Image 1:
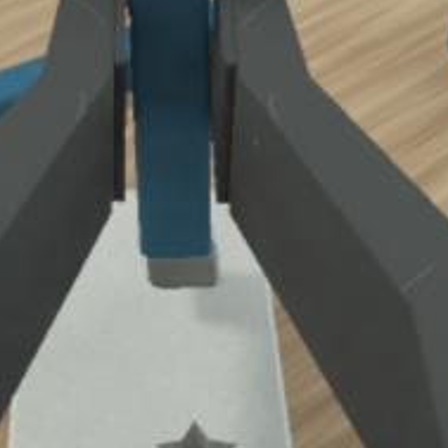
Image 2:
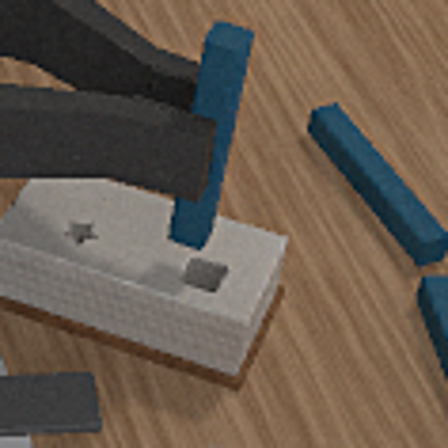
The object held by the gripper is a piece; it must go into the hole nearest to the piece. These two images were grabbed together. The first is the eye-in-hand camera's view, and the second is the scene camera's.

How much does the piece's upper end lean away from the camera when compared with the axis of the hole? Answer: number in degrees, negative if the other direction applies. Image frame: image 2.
+1
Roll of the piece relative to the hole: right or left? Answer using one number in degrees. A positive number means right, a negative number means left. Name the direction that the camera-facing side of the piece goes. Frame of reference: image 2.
-1
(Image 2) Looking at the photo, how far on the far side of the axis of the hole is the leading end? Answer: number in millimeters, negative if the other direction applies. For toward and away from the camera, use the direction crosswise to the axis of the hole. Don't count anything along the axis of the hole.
+2.6
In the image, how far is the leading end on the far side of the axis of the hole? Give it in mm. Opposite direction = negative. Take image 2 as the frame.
+2.6
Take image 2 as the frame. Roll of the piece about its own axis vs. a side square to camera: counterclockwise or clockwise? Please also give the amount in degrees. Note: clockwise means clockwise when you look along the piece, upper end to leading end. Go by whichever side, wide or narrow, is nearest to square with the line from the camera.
Can't tell exactly from this view: probably between 43° clockwise and 8° clockwise. I'd look again from closer, or from another side.
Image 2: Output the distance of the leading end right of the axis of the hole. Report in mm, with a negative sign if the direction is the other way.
-4.9
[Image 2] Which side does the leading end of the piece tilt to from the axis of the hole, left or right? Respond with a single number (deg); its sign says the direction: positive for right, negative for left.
-1
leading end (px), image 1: (174, 233)
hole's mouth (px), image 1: (183, 259)
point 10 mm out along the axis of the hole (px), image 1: (184, 206)
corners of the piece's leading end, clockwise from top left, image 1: (139, 210), (209, 208), (212, 257), (139, 258)
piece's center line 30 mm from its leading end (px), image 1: (169, 46)
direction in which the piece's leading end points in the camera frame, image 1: [0.05, 0.84, 0.54]
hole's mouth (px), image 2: (203, 273)
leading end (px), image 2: (190, 234)
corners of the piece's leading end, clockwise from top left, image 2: (179, 216), (214, 229), (201, 251), (165, 238)
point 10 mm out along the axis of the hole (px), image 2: (208, 244)
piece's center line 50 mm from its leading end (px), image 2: (222, 71)
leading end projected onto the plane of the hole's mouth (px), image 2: (185, 263)
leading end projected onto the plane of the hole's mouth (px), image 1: (174, 287)
